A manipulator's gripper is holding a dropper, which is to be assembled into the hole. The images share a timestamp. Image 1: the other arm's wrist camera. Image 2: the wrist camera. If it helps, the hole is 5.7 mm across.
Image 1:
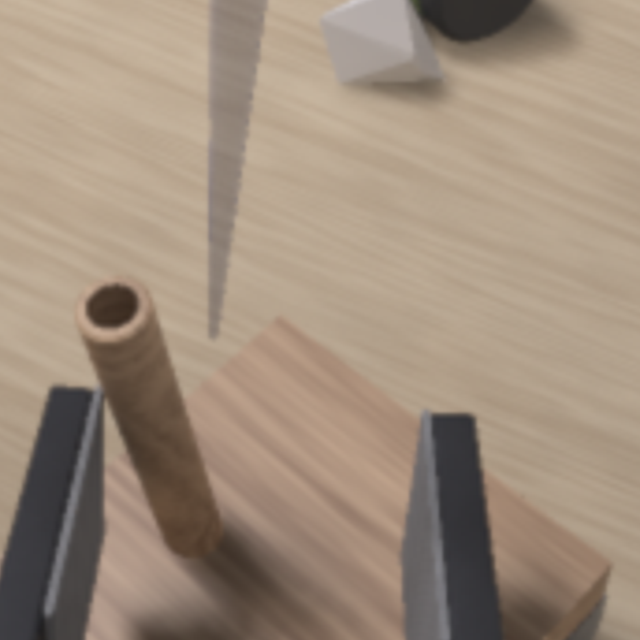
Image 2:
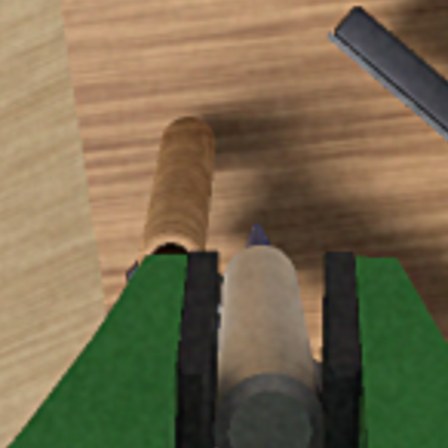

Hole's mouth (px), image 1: (112, 306)
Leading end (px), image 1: (213, 335)
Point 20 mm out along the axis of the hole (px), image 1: (69, 181)
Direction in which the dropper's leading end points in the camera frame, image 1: [-0.09, 0.78, 0.62]
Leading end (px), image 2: (256, 227)
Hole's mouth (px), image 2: (171, 264)
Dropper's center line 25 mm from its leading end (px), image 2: (258, 251)
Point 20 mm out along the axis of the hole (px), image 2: (162, 324)
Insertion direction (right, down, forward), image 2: [-0.06, -0.21, 0.98]
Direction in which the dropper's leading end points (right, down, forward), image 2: [-0.08, 0.01, 1.00]
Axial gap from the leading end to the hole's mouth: 1.5 mm
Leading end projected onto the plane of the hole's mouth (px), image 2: (256, 223)
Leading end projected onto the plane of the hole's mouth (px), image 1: (215, 344)

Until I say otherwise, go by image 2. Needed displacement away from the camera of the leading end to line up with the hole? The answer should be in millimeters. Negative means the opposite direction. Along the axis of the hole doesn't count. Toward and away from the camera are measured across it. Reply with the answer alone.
6.1

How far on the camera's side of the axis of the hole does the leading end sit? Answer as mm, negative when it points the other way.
6.1

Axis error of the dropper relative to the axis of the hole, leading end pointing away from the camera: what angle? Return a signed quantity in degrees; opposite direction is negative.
13

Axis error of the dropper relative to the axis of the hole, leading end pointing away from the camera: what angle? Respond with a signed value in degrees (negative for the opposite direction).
13

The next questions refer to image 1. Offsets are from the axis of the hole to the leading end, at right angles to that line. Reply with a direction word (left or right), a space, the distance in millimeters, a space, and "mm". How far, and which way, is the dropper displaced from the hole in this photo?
right 8.7 mm

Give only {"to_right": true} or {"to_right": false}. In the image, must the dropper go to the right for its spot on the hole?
{"to_right": false}
